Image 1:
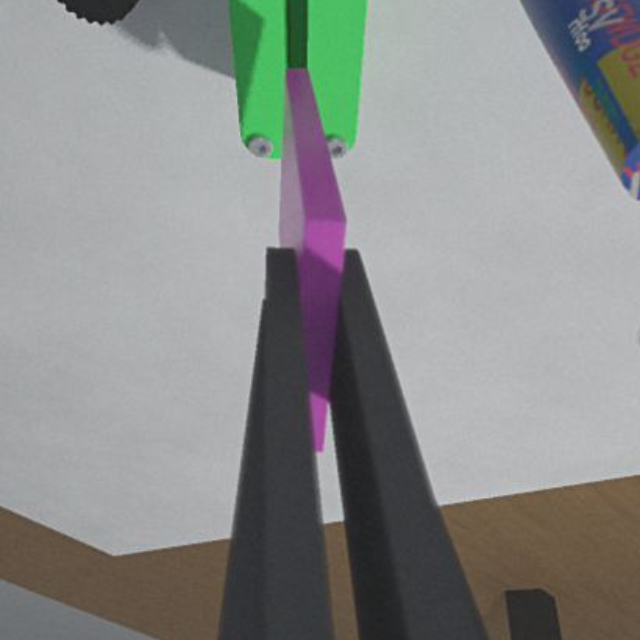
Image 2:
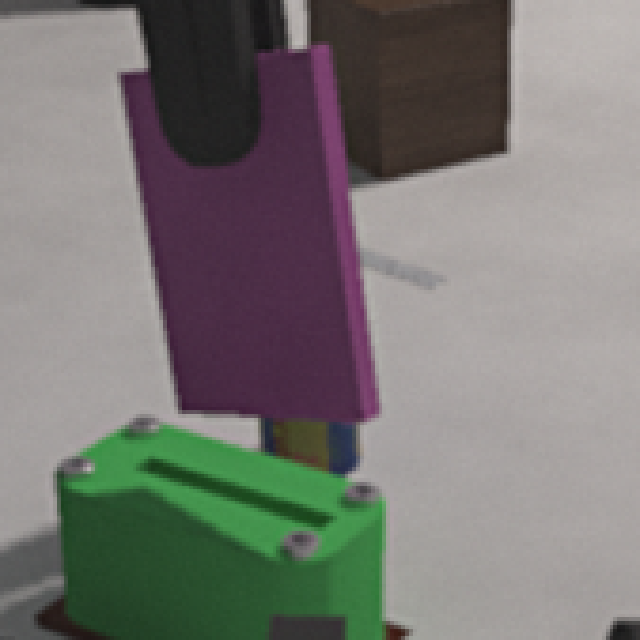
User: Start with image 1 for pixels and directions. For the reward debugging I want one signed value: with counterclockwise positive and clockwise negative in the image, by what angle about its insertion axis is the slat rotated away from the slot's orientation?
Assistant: -3°
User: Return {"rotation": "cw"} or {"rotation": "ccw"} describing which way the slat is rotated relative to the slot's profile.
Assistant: {"rotation": "cw"}
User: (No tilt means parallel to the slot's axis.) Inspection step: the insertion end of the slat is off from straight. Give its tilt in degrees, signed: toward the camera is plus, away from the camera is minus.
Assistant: -14°
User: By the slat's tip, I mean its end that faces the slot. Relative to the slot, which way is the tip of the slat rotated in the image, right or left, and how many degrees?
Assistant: Left, 5 degrees
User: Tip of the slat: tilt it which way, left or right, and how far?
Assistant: 5° to the right
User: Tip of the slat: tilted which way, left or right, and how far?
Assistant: 5° to the left
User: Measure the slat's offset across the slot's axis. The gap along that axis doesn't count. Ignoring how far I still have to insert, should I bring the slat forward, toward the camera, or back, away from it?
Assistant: I should bring it forward.
